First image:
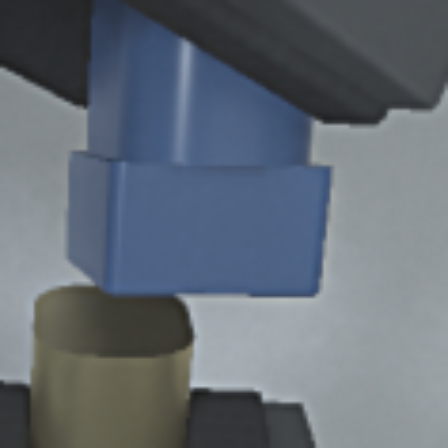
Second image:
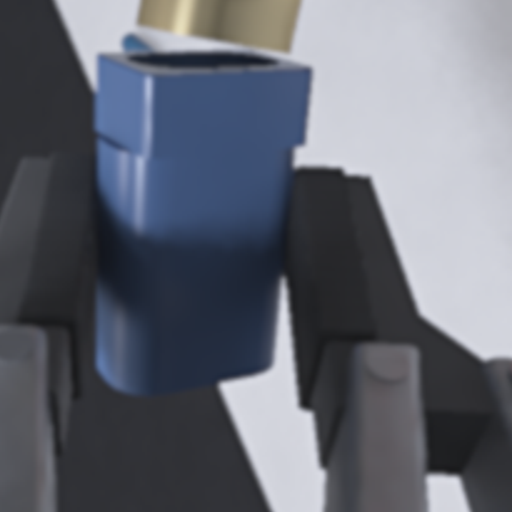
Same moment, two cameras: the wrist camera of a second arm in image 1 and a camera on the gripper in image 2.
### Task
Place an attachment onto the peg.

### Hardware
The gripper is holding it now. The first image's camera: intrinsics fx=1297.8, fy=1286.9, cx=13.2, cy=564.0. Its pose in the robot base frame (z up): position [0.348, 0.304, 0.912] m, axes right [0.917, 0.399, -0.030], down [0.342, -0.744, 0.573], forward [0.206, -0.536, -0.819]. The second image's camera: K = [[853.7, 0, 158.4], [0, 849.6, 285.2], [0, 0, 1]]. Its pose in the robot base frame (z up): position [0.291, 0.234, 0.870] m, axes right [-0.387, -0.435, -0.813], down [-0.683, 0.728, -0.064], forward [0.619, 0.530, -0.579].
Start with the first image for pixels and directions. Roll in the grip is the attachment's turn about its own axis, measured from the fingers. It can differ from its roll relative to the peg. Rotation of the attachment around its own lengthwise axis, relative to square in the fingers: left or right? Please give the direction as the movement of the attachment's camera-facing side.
Left

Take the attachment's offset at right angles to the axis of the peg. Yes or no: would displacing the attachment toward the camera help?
Yes

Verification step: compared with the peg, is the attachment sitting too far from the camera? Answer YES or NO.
YES

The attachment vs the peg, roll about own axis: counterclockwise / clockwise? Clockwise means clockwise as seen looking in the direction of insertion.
Counterclockwise

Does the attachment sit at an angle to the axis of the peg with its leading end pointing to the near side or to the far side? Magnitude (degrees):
10° to the near side

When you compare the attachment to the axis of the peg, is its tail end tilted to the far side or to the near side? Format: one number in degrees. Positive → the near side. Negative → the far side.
-10

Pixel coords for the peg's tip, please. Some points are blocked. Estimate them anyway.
[112, 318]

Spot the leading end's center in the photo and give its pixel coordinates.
[182, 277]

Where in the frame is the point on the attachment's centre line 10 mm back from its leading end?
[190, 157]

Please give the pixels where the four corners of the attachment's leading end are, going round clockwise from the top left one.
[63, 260], [245, 262], [324, 297], [105, 295]

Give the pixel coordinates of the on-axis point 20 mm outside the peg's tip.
[128, 73]

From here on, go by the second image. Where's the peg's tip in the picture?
[214, 39]

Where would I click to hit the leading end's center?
[203, 59]

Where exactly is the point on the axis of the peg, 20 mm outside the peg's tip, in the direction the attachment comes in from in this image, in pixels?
[181, 202]

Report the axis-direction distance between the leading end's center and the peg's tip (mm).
2.8

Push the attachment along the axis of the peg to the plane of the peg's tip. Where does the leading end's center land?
[207, 37]

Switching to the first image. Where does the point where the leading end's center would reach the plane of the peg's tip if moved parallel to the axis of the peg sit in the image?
[179, 307]
